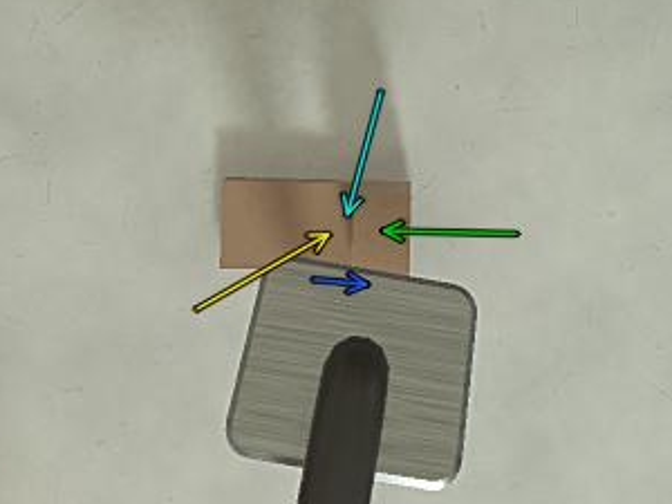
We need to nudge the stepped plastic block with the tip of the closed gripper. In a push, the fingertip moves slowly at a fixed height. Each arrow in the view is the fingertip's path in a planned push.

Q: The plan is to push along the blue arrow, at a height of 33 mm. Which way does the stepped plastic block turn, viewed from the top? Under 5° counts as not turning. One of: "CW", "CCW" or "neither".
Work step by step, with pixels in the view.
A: The push goes from (313, 279) to (366, 284).
In the view, it goes mostly right.
The center of mass is at (343, 228). Projected to the push's height, it's at (338, 237).
The push's line passes below the center of mass.
Pushing right, below the center of mass, turns it counterclockwise.
Answer: CCW
